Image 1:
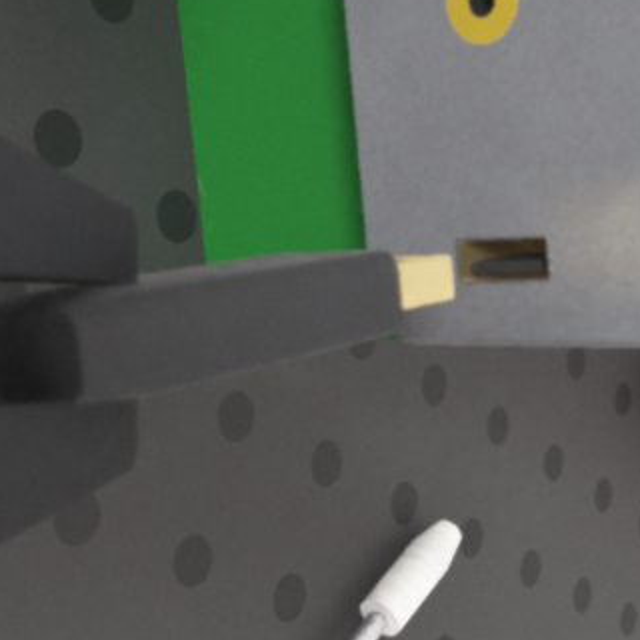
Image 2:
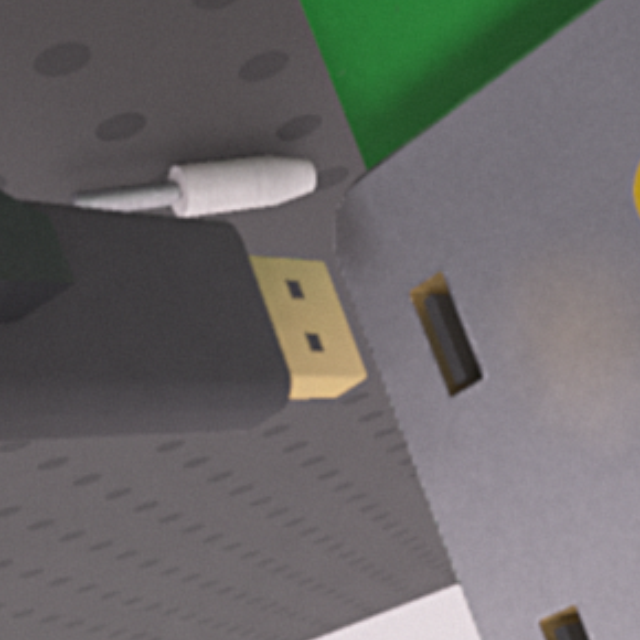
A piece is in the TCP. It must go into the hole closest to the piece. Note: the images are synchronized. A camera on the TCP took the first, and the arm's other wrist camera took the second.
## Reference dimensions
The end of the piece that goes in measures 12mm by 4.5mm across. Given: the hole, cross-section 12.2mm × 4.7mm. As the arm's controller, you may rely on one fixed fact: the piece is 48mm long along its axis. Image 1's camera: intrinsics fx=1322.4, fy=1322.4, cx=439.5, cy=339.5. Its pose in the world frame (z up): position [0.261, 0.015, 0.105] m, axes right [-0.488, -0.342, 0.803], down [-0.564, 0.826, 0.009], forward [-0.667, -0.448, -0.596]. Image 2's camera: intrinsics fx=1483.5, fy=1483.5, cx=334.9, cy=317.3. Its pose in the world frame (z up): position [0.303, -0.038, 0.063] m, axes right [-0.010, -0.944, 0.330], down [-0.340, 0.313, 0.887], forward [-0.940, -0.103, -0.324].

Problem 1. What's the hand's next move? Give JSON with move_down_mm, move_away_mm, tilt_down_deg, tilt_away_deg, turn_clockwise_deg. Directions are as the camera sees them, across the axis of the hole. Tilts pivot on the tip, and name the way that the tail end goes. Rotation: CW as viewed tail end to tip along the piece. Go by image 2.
{"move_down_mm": 0.0, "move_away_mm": 0.1, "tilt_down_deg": 0, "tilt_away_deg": 0, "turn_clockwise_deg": 0}
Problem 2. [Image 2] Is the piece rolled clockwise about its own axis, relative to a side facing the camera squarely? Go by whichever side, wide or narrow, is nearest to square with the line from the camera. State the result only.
no
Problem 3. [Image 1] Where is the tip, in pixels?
[407, 277]
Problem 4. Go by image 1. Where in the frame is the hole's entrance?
[502, 259]
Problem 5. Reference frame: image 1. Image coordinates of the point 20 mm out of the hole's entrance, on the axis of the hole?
[395, 280]
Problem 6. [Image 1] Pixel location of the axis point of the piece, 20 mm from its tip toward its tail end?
[276, 304]
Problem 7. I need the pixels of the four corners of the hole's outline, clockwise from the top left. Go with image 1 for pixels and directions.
[457, 241], [546, 237], [549, 279], [461, 281]
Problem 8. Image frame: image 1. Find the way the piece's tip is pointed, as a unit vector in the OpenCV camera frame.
[0.59, -0.16, 0.79]
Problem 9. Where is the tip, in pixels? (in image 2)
[330, 329]
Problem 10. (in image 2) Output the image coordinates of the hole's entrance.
[446, 334]
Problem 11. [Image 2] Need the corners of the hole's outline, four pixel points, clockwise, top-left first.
[408, 292], [441, 270], [485, 378], [450, 399]
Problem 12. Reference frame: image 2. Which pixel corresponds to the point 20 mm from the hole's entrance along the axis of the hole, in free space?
[314, 328]
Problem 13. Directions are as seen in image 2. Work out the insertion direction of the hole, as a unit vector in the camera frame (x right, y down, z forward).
[0.65, 0.03, 0.76]
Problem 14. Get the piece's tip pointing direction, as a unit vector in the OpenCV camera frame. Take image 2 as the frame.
[0.66, 0.03, 0.75]
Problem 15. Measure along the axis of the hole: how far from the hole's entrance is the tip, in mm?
17.9 mm
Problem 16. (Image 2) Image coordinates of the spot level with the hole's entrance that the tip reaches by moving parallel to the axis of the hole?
[446, 333]
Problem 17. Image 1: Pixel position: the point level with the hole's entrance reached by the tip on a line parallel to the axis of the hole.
[502, 259]
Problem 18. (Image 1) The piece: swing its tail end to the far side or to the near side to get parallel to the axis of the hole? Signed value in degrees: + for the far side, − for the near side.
0.2
